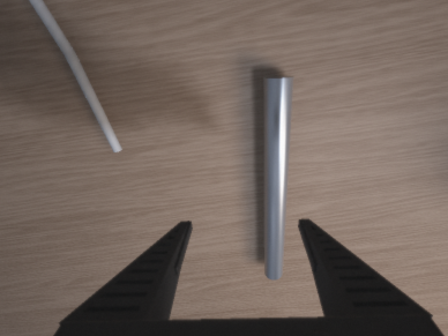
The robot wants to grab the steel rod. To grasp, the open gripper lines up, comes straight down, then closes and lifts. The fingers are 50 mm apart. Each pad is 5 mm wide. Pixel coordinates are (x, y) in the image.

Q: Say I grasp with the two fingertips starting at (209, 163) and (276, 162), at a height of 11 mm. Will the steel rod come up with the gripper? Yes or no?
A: No
